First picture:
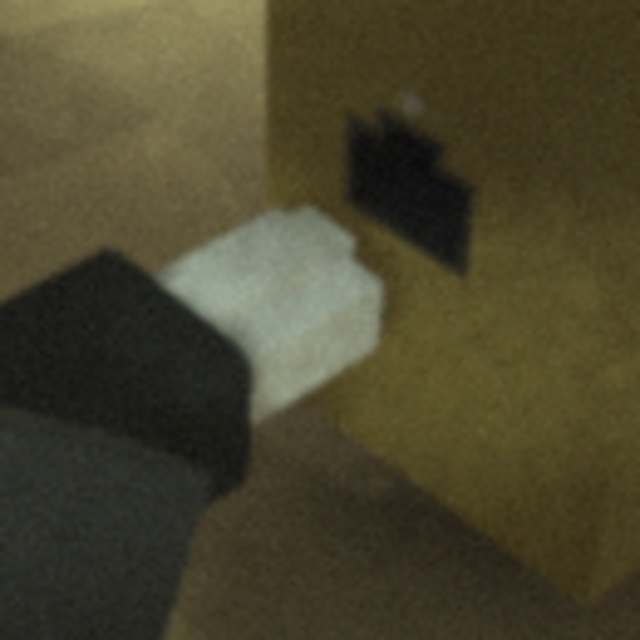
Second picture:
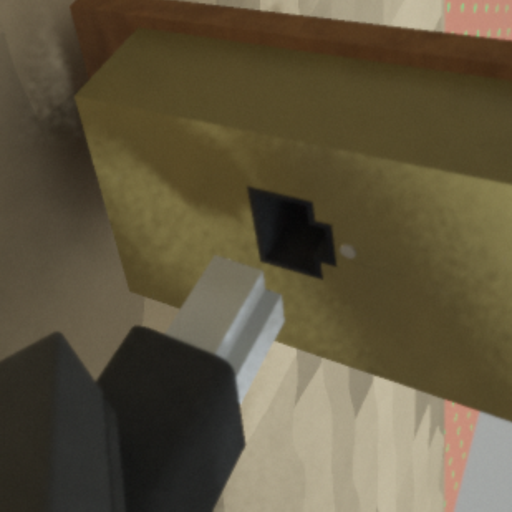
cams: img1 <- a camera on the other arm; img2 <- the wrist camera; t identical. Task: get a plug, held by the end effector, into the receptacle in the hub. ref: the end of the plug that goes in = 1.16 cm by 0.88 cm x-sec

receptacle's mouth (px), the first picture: [406, 195]
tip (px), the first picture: [329, 275]
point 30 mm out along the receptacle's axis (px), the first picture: [112, 363]
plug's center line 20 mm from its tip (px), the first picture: [126, 394]
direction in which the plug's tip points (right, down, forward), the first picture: [0.72, -0.48, 0.51]
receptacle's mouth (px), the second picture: [285, 233]
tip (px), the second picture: [243, 292]
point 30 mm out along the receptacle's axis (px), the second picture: [182, 412]
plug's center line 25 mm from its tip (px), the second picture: [149, 454]
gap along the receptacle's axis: 10.2 mm
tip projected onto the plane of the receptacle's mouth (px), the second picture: [274, 238]
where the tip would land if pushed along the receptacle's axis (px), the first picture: [420, 222]
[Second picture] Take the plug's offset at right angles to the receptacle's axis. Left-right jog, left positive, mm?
-0.8 mm
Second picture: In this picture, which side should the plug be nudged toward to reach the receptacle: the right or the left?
It should be nudged toward the right.
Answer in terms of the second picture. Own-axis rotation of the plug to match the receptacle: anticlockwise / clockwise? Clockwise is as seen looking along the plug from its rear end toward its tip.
anticlockwise
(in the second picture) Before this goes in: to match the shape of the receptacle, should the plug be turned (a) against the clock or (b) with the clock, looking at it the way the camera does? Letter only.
a
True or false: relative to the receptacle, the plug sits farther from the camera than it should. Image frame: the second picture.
True
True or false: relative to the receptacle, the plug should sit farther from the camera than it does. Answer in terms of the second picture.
False
